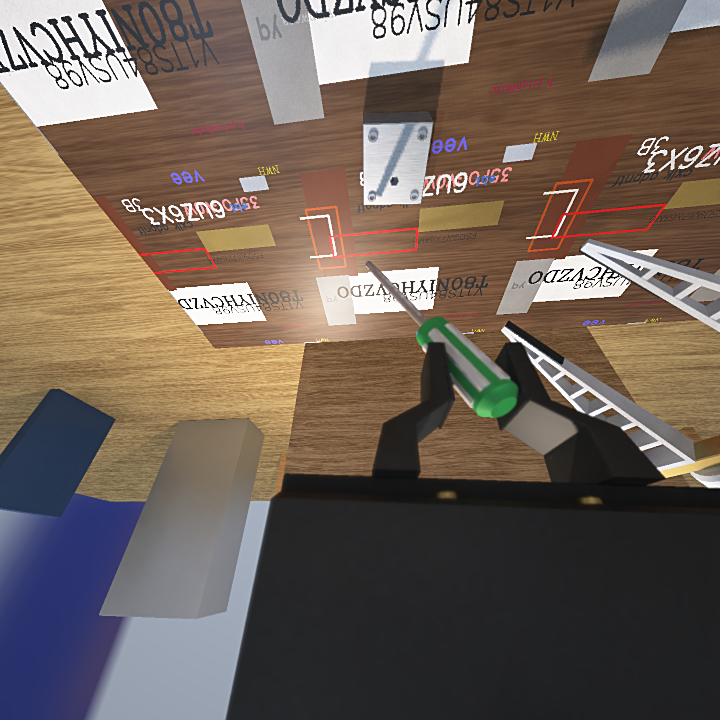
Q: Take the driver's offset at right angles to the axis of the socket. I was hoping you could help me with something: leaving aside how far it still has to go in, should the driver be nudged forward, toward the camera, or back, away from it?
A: forward
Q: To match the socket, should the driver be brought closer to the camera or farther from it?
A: Closer
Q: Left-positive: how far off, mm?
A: 20.1 mm
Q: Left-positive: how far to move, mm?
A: -20.1 mm
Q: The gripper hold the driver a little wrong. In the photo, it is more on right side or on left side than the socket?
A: Left side
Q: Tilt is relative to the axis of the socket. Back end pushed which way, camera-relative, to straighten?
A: Away from the camera.
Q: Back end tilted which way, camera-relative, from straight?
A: Toward the camera.
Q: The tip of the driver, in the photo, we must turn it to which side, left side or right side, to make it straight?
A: right
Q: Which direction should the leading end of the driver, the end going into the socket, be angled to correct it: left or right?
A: right
